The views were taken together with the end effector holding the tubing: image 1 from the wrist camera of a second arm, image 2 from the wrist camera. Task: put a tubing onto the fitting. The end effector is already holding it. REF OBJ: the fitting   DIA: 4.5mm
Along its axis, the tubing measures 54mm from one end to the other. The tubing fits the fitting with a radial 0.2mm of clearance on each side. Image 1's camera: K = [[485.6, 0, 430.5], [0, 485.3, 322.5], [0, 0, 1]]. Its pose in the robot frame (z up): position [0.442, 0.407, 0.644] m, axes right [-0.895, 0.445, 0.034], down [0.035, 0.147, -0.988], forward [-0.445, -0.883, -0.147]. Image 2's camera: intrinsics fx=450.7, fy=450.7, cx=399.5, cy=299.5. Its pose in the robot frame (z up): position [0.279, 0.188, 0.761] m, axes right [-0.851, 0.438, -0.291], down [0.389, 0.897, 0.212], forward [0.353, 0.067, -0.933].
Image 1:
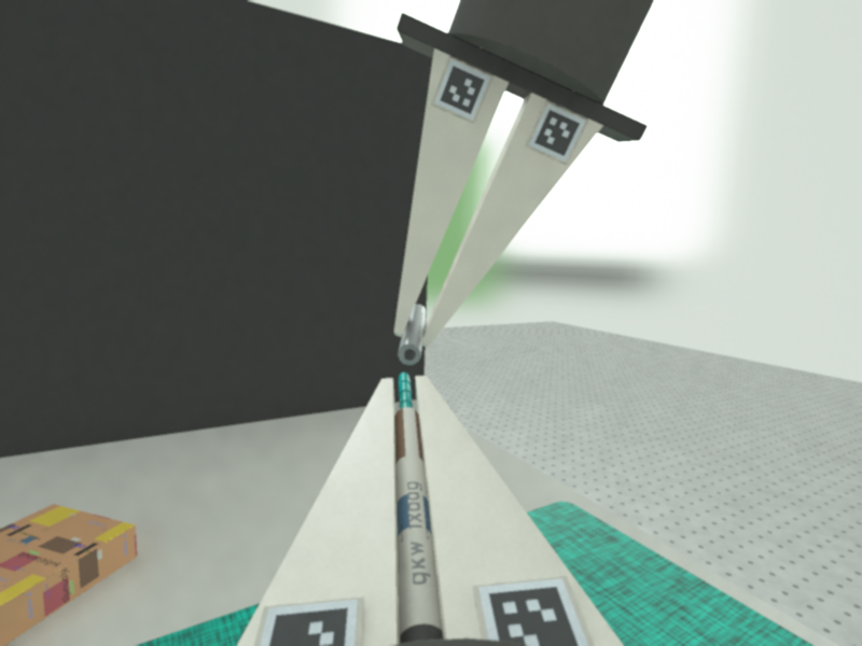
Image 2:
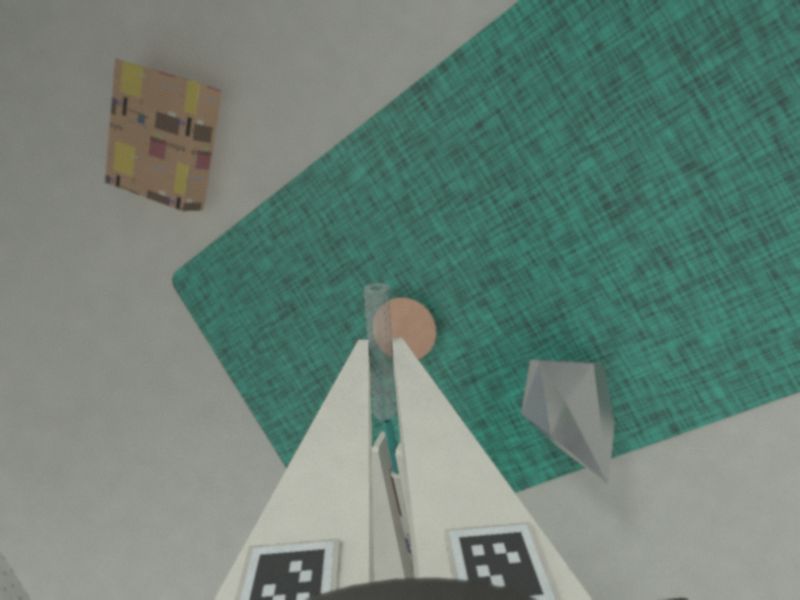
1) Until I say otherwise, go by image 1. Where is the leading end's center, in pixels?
(409, 354)
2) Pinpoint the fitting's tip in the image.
(404, 376)
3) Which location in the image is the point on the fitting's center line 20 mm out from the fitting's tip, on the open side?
(402, 353)
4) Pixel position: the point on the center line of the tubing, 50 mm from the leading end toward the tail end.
(416, 315)
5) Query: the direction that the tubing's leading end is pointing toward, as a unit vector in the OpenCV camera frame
[-0.03, 0.32, -0.95]
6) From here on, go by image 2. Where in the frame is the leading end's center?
(384, 413)
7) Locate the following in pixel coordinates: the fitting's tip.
(387, 420)
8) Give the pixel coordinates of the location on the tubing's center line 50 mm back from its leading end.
(377, 298)
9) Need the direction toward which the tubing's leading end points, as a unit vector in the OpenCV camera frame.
[0.04, 0.92, 0.39]
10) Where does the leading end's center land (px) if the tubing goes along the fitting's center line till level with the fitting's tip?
(388, 429)
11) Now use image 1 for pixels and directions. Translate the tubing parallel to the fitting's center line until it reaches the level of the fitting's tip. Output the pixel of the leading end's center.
(410, 364)
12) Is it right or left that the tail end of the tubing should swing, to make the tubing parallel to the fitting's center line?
Left
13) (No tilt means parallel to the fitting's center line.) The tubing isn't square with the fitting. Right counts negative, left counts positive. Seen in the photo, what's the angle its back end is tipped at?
-6°
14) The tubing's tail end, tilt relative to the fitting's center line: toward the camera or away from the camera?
Away
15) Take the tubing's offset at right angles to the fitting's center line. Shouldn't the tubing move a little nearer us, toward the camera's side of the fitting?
No
